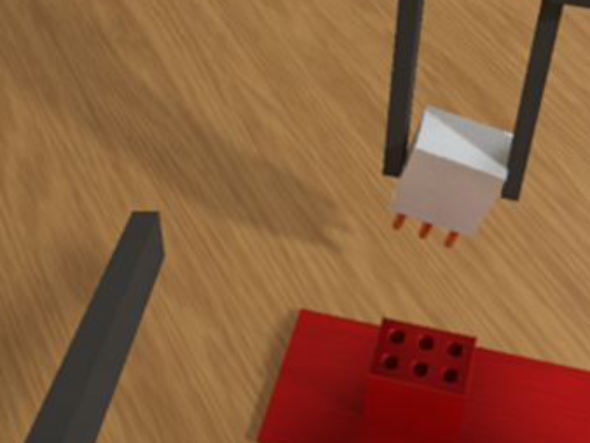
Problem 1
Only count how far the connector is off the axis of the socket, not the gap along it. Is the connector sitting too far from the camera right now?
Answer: Yes

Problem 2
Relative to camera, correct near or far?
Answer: Near

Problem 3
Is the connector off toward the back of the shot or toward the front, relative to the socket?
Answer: Toward the back

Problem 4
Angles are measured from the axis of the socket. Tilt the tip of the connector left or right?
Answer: Right

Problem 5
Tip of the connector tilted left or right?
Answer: Left

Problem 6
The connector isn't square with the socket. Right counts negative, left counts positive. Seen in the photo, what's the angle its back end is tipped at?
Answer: -12°
